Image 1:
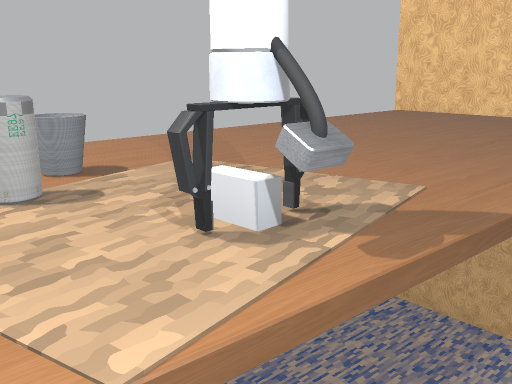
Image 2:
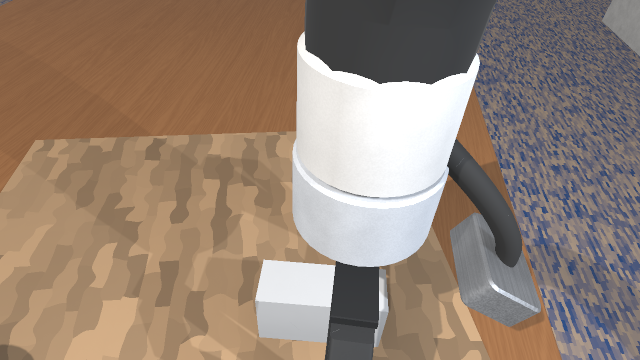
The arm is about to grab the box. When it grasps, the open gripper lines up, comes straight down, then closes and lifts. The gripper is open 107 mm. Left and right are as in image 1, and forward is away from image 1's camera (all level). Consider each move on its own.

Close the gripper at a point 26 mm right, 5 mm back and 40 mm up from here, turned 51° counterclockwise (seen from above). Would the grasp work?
No

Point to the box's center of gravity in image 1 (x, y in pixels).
(238, 196)

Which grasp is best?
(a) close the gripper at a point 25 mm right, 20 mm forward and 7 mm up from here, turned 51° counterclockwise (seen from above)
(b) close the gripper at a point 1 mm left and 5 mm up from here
(b)

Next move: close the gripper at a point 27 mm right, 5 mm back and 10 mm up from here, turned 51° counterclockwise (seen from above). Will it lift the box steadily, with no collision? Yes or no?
No

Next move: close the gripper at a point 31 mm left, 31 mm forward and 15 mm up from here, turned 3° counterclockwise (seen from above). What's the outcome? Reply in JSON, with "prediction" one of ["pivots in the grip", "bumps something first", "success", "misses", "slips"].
{"prediction": "success"}

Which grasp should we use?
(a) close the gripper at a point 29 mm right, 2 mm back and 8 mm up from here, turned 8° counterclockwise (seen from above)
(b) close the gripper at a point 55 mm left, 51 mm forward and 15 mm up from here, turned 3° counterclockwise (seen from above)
(a)

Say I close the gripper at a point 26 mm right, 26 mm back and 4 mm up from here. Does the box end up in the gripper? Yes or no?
No

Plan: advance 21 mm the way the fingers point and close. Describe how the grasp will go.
A finger hits the table on the way in.

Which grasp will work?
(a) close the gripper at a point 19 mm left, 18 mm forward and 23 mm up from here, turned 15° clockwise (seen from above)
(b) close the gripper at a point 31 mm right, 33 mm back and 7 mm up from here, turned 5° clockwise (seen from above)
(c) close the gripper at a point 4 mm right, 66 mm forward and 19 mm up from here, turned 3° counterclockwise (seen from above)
(a)

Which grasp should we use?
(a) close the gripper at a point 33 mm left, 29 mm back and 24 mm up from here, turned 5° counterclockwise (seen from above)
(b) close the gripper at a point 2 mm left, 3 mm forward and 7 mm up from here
(b)
